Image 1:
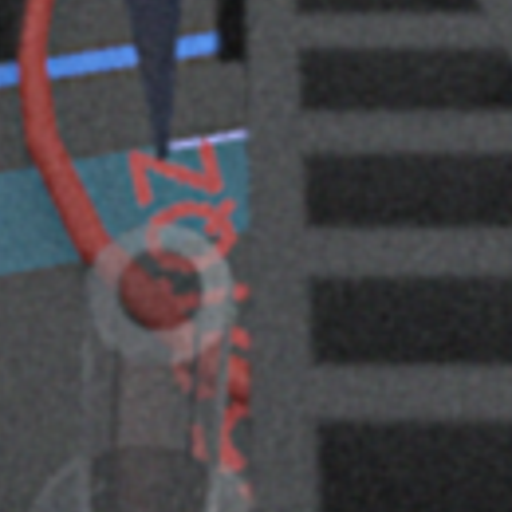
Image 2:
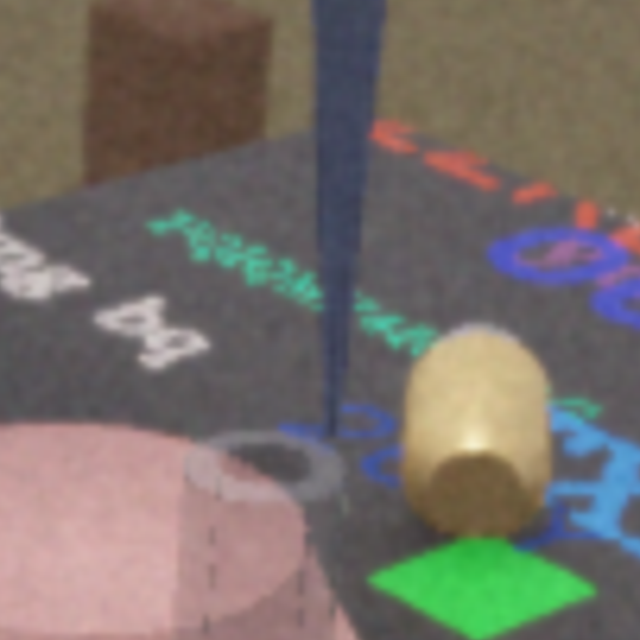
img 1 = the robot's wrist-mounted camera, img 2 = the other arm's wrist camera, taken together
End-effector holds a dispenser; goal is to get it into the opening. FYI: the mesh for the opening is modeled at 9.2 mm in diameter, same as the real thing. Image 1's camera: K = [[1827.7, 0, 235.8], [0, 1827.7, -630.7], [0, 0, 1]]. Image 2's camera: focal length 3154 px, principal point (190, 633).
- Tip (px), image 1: (162, 154)
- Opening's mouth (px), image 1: (160, 289)
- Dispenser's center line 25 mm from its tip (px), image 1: (155, 31)
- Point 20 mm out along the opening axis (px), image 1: (166, 167)
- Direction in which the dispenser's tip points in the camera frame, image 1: [0.00, 0.76, 0.65]
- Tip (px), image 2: (331, 435)
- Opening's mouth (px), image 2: (265, 464)
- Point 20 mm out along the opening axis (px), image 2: (281, 270)
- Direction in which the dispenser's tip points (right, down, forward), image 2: [-0.02, 0.94, 0.33]
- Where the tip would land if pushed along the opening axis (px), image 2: (325, 509)
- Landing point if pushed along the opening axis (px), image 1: (159, 199)

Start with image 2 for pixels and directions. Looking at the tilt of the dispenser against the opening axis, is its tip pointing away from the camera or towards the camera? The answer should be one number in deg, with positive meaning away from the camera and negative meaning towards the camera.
-10.0

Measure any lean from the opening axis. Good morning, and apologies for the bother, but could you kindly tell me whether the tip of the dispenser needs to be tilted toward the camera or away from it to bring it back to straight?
Away

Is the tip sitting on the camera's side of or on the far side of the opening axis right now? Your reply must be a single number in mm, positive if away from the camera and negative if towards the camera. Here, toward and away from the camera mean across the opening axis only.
-9

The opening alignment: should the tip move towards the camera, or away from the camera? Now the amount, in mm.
Away, 9 mm

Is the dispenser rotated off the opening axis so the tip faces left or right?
Right
